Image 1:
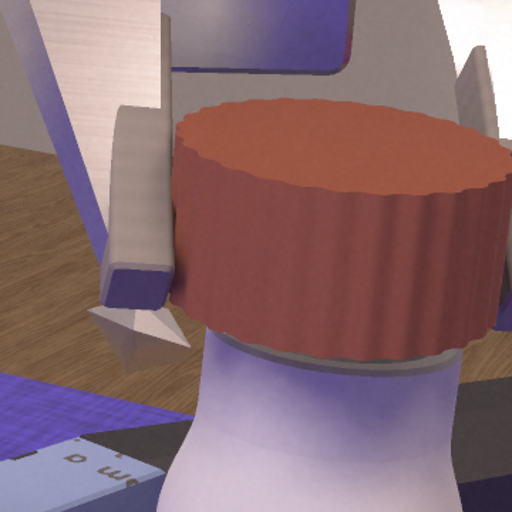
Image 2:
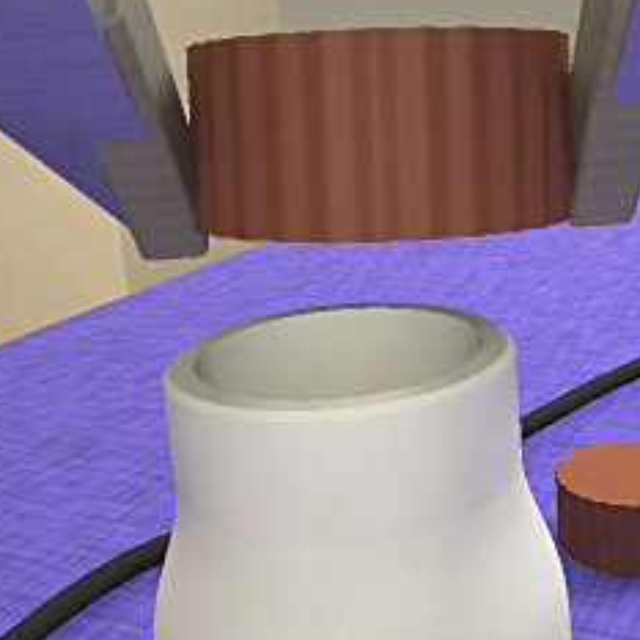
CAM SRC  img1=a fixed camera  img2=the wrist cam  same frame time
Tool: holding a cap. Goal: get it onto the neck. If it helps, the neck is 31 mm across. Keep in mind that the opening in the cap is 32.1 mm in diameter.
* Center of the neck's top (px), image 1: [335, 330]
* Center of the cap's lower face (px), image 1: [330, 293]
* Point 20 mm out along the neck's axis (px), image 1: [356, 167]
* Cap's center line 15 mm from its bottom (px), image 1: [344, 163]
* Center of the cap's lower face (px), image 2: [384, 220]
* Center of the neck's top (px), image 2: [339, 348]
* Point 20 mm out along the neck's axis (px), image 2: [319, 121]
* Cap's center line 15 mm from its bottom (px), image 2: [378, 68]
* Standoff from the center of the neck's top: 8.4 mm
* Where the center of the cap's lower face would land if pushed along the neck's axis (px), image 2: [390, 301]
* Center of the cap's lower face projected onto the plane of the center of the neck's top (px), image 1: [321, 365]
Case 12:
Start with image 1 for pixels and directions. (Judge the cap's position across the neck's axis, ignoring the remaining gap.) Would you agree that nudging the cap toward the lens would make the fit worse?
Yes
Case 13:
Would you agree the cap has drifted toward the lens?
Yes
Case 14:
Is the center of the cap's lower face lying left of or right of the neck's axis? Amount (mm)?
Left, 1.1 mm
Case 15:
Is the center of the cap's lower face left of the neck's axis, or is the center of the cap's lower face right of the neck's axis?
Left
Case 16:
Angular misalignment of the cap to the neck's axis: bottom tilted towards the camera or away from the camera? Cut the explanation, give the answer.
Away
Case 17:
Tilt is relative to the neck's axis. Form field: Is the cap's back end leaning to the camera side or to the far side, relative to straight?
The back end leans 5.7° to the camera side.
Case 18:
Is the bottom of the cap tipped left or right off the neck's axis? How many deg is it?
Right, 1.1 deg
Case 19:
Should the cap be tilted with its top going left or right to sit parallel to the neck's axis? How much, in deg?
Right, 1.1 deg
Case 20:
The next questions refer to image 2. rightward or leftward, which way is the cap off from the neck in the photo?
rightward
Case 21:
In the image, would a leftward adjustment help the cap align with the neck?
Yes
